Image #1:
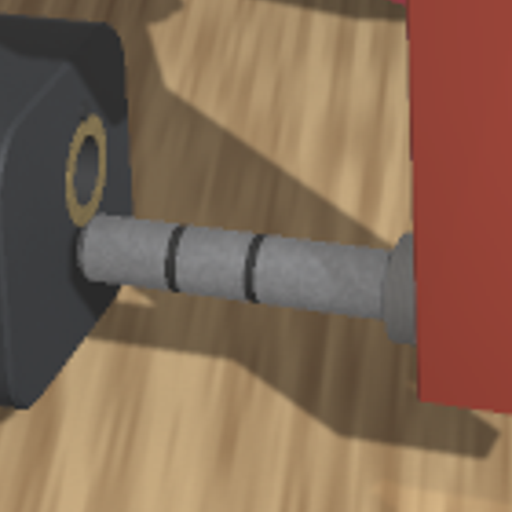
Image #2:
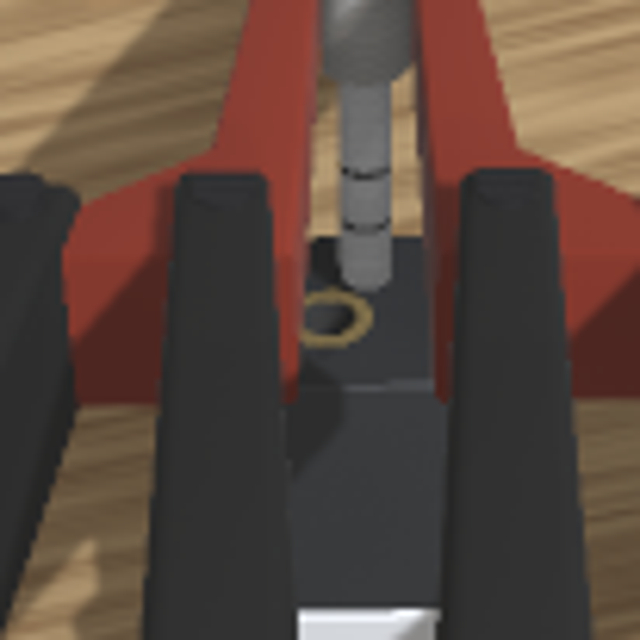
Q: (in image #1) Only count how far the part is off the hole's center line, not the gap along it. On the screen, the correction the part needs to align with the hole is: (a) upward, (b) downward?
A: (a) upward

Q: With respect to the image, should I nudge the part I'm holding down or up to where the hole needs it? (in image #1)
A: up

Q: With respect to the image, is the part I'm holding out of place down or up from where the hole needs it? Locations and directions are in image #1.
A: down

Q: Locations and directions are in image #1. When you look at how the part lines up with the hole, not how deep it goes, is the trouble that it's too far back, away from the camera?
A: No

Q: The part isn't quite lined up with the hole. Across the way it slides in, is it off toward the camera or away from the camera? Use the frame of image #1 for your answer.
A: toward

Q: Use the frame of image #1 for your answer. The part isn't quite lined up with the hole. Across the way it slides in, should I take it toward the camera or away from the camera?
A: away
